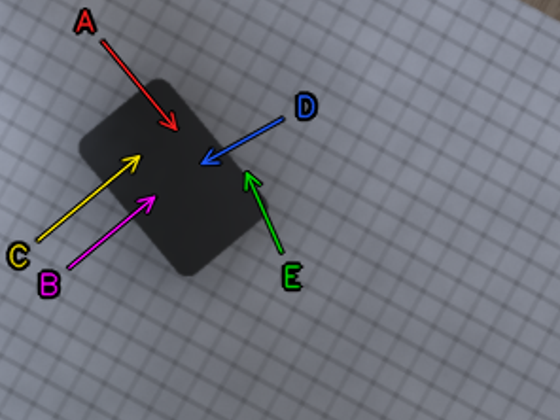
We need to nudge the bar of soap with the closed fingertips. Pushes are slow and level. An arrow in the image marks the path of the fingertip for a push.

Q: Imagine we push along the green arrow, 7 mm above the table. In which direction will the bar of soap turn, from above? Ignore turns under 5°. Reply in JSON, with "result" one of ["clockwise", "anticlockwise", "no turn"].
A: {"result": "anticlockwise"}

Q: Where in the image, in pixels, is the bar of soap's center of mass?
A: [174, 178]

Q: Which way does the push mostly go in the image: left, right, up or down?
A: up

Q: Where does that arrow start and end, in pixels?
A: From [281, 252] to [246, 173]
